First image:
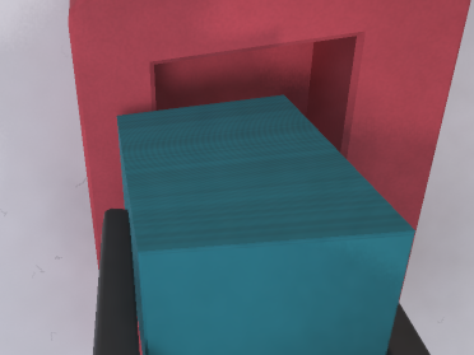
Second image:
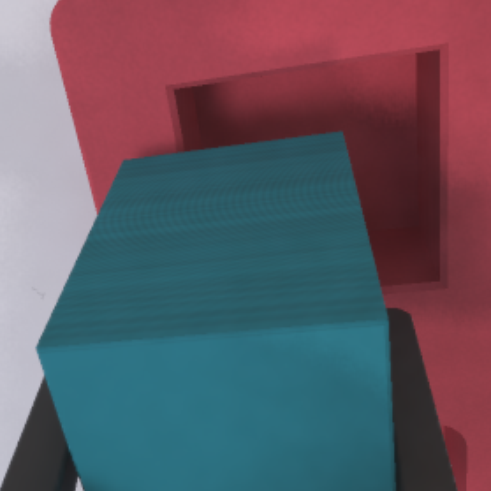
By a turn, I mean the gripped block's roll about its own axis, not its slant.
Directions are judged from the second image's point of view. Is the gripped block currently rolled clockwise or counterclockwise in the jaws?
counterclockwise
